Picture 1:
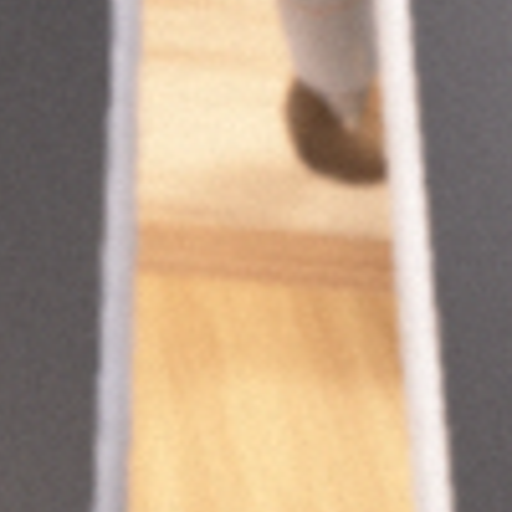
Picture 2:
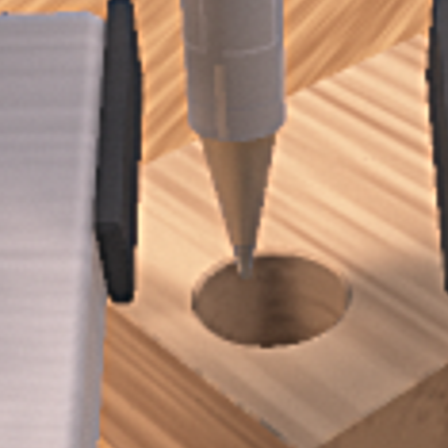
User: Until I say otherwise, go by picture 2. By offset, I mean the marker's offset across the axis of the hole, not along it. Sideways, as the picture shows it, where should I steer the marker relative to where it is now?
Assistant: Further right
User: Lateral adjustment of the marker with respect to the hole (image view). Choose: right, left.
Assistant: Right
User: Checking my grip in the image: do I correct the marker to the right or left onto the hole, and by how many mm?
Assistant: Right, 3.1 mm
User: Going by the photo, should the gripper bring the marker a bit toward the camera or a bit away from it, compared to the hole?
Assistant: A bit away from the camera, 2.2 mm.
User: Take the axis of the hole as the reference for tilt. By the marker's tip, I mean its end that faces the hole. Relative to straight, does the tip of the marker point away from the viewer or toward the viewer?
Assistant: toward
